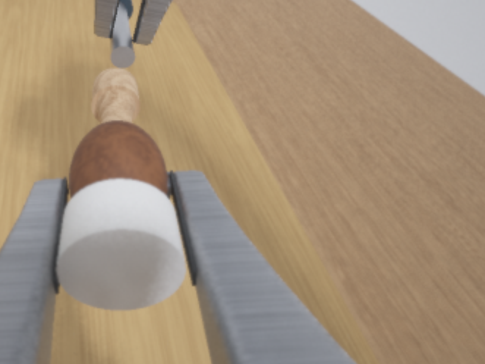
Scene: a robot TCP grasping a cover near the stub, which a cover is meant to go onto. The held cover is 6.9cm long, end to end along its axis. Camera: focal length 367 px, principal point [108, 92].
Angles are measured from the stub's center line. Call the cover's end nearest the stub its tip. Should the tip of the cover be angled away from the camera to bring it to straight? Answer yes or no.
no
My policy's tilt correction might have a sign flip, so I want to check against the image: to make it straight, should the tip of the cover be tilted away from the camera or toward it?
The tip should be tilted toward the camera.
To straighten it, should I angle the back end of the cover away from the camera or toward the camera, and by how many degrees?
Away from the camera, 3 degrees
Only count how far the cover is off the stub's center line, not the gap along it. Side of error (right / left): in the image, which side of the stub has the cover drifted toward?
Left
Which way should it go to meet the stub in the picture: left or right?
Right
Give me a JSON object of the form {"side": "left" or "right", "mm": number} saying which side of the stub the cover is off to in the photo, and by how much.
{"side": "left", "mm": 3.9}
